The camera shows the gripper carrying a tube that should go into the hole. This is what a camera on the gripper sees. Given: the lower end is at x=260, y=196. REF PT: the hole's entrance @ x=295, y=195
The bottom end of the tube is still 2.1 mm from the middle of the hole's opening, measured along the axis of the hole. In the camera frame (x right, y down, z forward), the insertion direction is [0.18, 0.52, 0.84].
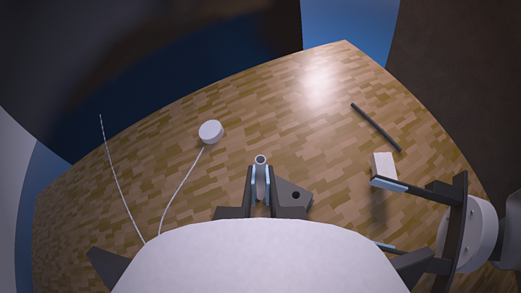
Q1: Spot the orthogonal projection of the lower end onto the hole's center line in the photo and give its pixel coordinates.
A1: x=295, y=194
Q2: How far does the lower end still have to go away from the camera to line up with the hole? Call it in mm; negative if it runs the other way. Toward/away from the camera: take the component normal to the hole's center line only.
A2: -9.7
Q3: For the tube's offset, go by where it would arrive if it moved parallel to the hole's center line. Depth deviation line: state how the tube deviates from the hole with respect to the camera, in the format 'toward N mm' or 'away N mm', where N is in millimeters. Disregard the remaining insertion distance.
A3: away 9.7 mm
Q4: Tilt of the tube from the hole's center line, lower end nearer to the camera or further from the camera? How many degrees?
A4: Further, 3 degrees
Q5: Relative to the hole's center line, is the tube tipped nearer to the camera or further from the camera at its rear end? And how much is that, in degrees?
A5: Nearer, 3 degrees
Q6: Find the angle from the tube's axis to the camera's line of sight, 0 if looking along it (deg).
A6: 17 degrees
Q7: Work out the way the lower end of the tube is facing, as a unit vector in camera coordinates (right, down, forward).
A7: [0.00, 0.52, 0.85]
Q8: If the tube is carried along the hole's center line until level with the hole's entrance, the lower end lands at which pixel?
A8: x=260, y=197
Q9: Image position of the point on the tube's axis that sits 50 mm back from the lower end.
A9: x=260, y=178
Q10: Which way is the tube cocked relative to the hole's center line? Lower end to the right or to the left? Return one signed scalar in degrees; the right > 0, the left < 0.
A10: -10
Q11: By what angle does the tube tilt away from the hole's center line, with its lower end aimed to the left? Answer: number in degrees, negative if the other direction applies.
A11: 10
